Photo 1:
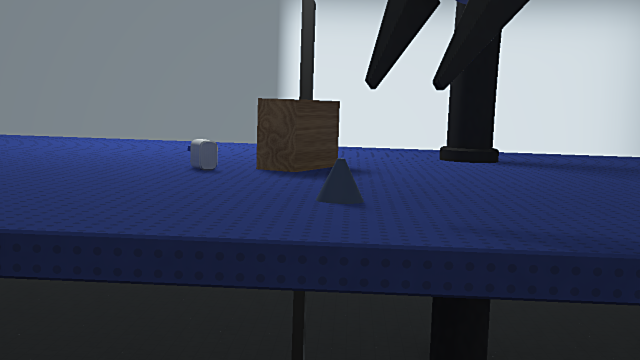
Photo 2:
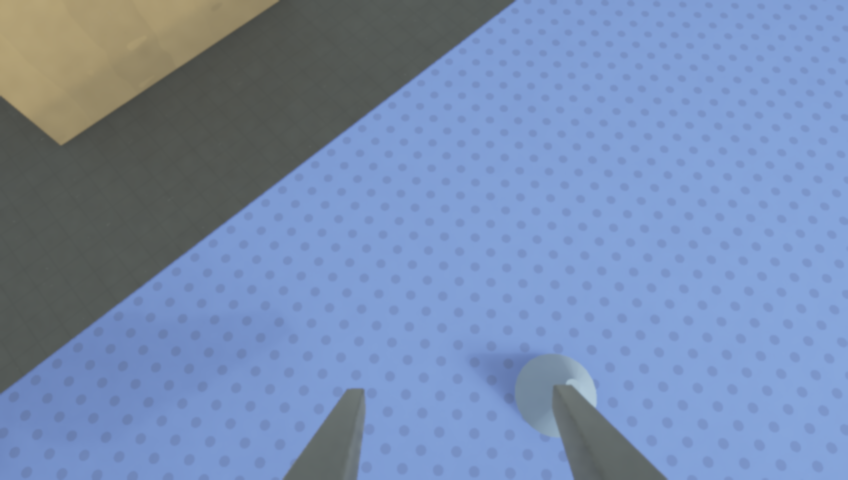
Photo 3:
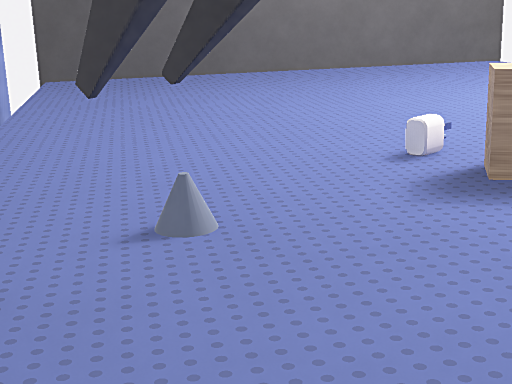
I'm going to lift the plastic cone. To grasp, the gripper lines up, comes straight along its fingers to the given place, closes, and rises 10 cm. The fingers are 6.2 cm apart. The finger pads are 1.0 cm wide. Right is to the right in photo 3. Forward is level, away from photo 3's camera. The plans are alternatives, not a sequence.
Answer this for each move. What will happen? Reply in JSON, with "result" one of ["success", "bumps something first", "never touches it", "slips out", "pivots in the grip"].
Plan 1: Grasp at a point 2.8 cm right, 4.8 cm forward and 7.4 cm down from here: {"result": "slips out"}
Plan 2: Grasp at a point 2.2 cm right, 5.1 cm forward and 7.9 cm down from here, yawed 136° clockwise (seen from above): {"result": "success"}
